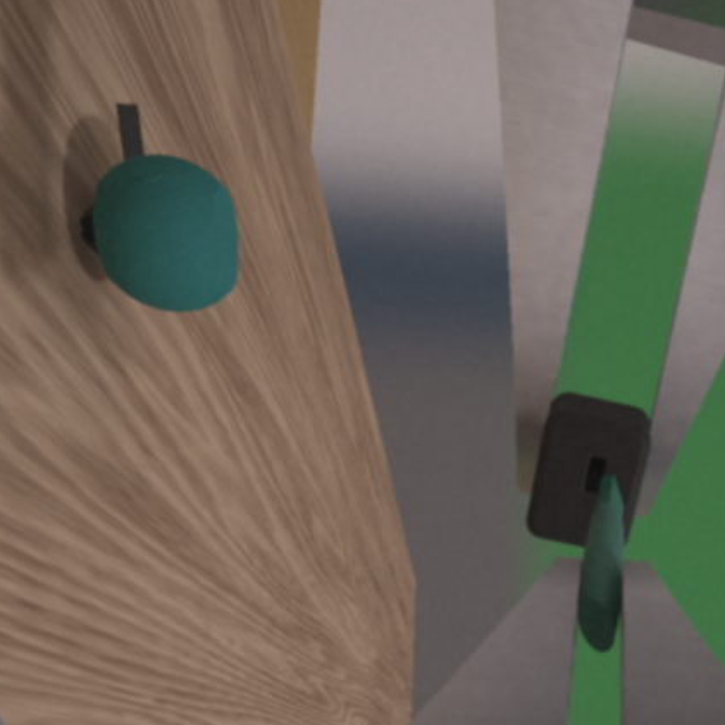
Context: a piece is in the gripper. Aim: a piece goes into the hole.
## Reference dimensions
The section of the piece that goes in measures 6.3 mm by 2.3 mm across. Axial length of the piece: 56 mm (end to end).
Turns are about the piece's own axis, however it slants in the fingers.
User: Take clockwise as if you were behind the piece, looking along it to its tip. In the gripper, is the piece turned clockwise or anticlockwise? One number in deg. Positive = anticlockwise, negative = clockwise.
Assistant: 19.5
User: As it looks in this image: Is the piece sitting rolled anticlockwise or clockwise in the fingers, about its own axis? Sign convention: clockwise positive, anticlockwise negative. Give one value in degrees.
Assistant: -19.5
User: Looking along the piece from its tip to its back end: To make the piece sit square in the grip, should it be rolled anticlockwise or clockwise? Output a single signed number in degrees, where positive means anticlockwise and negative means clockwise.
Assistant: 19.5
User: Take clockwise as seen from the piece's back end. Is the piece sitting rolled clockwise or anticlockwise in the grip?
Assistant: Anticlockwise
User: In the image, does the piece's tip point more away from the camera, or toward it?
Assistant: Away
